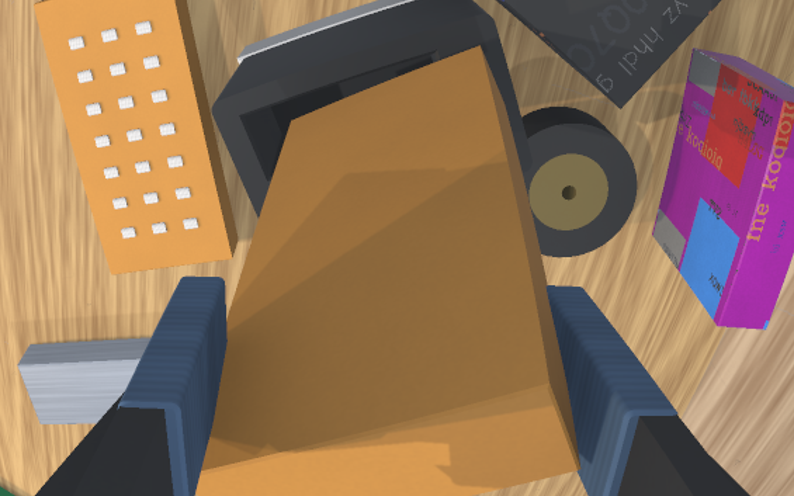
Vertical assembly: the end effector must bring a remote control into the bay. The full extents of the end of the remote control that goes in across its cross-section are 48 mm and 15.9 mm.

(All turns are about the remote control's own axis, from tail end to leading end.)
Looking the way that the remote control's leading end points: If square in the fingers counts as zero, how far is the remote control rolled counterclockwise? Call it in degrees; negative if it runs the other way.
28
